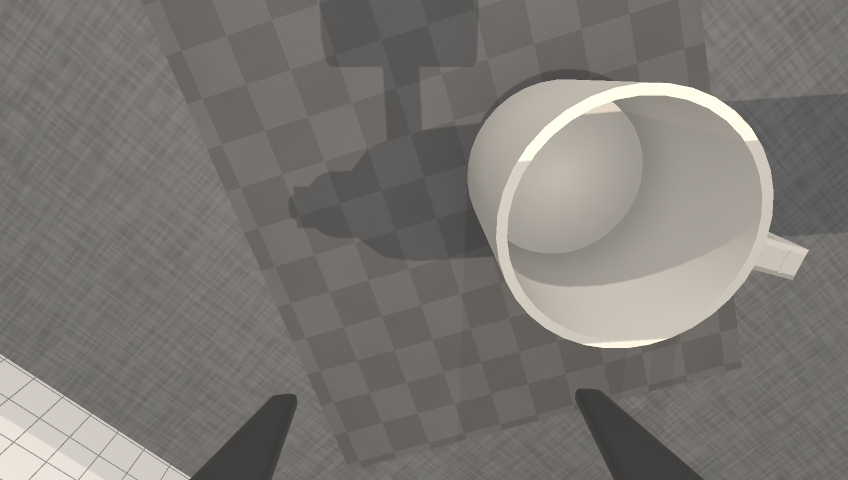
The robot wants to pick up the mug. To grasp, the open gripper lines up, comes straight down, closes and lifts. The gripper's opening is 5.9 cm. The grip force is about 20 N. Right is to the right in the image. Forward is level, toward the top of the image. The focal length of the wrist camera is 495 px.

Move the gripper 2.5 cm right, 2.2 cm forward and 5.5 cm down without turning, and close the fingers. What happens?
The fingers miss it, and close on air.
